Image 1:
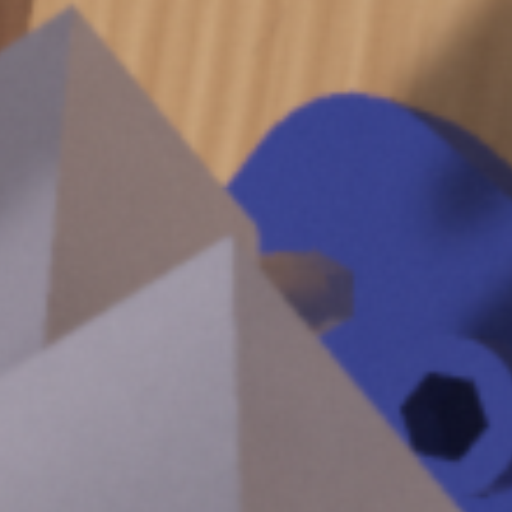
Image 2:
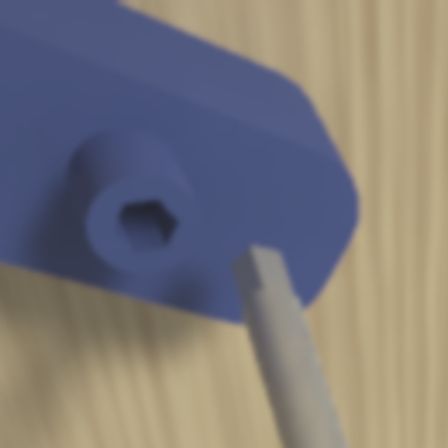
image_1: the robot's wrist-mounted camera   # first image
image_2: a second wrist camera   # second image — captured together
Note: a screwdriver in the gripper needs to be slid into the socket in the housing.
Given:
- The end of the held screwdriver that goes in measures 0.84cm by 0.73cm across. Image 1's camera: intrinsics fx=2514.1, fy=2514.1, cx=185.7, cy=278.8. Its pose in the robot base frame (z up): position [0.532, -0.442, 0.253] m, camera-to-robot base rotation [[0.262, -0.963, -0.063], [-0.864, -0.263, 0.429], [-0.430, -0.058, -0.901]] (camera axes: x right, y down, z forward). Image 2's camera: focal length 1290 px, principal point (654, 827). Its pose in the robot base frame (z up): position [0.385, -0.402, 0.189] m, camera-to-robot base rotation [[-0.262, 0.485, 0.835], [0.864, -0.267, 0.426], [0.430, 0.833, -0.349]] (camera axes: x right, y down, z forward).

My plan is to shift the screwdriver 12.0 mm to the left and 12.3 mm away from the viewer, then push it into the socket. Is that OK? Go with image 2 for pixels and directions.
Not yet. That move goes the wrong way. Tilt the screwdriver's rear end 5° to the right and 5° away from the viewer, pivoting on its tip. Twist it 20° anticlockwise, as seen from its rear end. Shift the screwdriver 12.0 mm to the left and 12.3 mm toward the viewer. Then guide it straight in.
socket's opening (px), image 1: (443, 416)
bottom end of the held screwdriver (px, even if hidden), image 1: (318, 293)
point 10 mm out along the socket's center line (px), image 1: (406, 415)
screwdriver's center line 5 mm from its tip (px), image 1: (302, 295)
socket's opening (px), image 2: (145, 226)
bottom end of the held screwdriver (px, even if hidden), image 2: (258, 268)
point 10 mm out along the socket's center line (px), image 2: (167, 276)
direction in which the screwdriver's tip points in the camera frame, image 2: [-0.34, -0.83, 0.44]
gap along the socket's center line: 0.6 mm
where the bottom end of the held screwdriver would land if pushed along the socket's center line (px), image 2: (256, 265)
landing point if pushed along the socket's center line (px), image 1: (320, 294)
